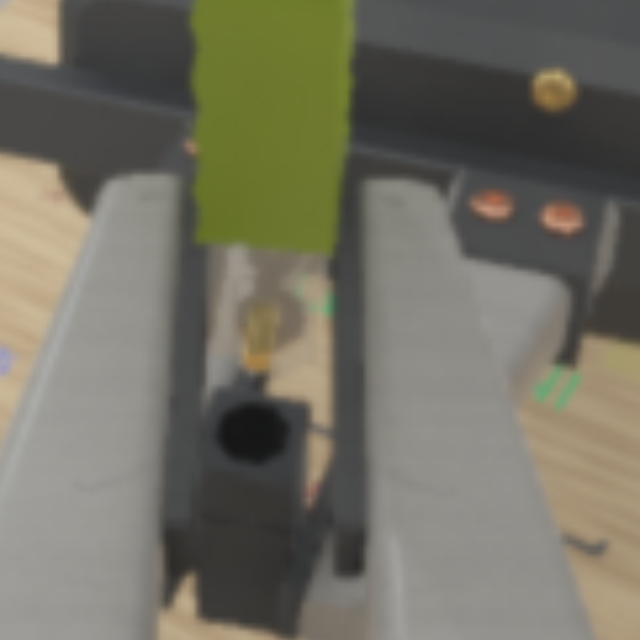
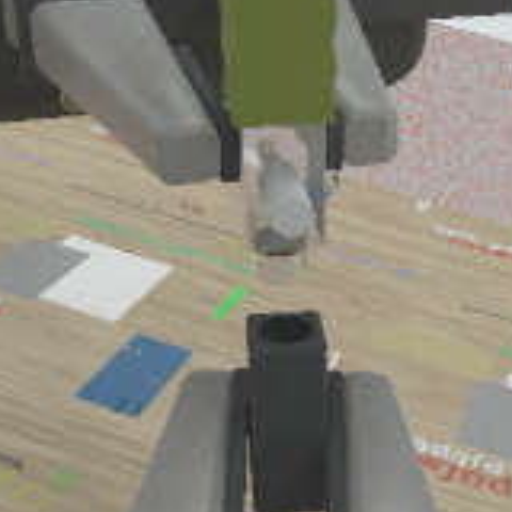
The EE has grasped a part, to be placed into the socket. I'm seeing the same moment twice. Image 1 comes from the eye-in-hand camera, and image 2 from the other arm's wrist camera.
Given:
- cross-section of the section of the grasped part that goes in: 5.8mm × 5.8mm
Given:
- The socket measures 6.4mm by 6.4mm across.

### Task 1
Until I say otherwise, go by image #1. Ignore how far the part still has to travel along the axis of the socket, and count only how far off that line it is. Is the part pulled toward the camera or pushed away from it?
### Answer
pushed

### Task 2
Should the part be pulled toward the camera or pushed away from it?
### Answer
pulled

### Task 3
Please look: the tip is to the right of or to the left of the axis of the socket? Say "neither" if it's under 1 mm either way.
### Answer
right

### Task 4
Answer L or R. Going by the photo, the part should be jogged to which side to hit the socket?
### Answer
L

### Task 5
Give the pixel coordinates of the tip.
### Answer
[270, 350]

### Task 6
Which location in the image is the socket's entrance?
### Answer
[252, 432]

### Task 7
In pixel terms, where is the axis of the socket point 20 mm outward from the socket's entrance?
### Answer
[255, 281]

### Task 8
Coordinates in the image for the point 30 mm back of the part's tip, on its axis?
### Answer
[276, 94]

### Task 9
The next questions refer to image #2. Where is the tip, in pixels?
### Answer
[278, 273]

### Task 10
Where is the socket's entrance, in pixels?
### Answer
[286, 329]

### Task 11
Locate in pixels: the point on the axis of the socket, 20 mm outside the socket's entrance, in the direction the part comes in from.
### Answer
[284, 175]

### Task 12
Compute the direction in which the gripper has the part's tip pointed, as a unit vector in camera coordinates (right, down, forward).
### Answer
[-0.01, 0.91, 0.42]

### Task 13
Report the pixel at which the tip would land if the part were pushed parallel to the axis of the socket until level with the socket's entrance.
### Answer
[279, 339]

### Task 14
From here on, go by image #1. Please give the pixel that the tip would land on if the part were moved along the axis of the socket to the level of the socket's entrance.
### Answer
[268, 414]
